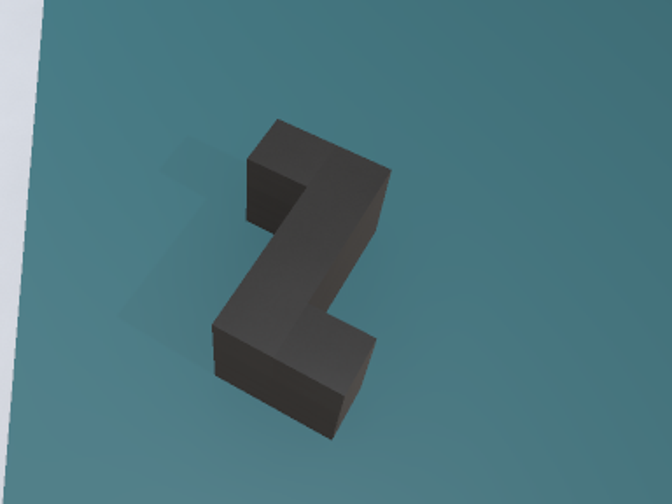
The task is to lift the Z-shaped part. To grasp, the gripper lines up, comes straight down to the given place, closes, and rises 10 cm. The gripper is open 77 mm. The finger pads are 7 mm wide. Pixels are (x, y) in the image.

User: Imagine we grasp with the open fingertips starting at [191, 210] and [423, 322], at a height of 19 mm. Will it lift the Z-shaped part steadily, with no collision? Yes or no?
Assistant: Yes
